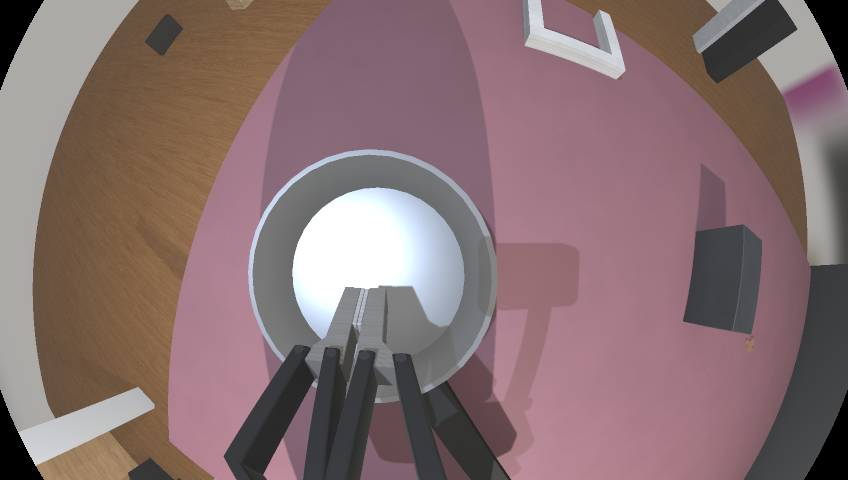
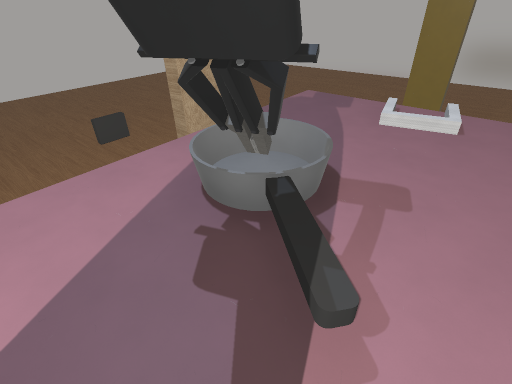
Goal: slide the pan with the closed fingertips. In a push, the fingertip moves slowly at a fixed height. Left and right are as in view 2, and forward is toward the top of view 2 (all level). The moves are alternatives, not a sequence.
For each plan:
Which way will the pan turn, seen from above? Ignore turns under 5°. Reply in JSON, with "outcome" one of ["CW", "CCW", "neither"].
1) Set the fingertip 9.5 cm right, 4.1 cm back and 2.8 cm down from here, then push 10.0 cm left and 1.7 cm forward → {"outcome": "CW"}
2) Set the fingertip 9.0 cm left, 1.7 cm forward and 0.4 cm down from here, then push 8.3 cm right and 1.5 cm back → {"outcome": "neither"}
